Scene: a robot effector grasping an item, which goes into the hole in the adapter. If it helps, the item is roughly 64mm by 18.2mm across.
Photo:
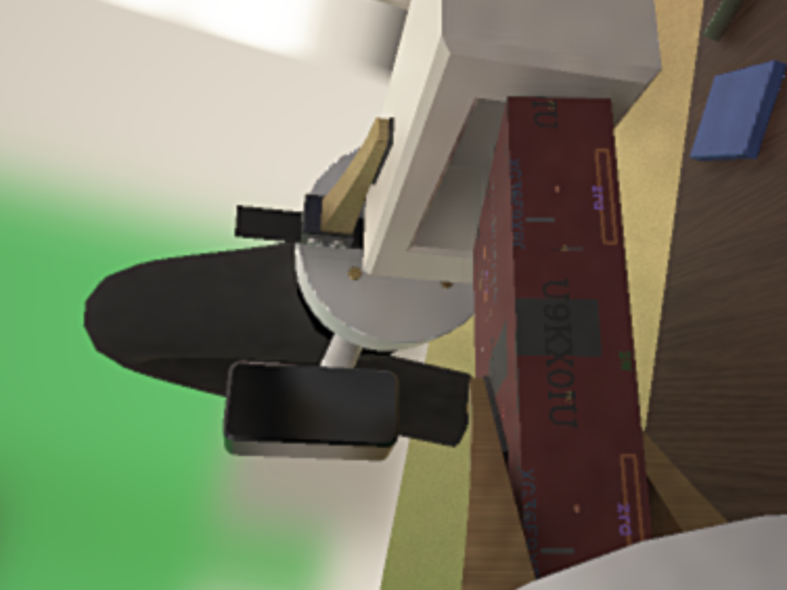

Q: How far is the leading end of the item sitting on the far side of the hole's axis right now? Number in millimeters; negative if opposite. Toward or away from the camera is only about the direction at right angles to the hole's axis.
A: -5.8

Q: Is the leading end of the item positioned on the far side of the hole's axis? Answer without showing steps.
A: no

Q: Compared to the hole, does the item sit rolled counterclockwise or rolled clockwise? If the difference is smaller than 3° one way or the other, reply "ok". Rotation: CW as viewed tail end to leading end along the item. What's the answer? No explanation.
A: counterclockwise

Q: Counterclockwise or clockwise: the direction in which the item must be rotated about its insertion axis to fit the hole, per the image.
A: clockwise

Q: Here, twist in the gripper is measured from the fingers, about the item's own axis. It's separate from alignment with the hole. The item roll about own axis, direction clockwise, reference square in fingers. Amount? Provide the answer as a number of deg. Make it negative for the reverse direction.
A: 0.0

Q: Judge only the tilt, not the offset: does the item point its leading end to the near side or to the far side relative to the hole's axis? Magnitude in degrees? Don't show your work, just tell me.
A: near side, 0.1°

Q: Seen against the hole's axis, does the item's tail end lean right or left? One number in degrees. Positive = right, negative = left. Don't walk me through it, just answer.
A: 0.4

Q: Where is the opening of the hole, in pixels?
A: [482, 195]

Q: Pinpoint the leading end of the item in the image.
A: [528, 187]

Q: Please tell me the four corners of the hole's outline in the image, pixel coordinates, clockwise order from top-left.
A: [480, 103], [581, 117], [483, 257], [412, 250]

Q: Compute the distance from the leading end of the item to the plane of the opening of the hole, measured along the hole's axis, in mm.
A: 1.9 mm

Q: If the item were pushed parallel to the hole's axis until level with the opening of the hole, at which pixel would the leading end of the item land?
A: [528, 180]

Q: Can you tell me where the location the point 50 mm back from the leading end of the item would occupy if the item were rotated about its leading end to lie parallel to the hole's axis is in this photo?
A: [538, 416]
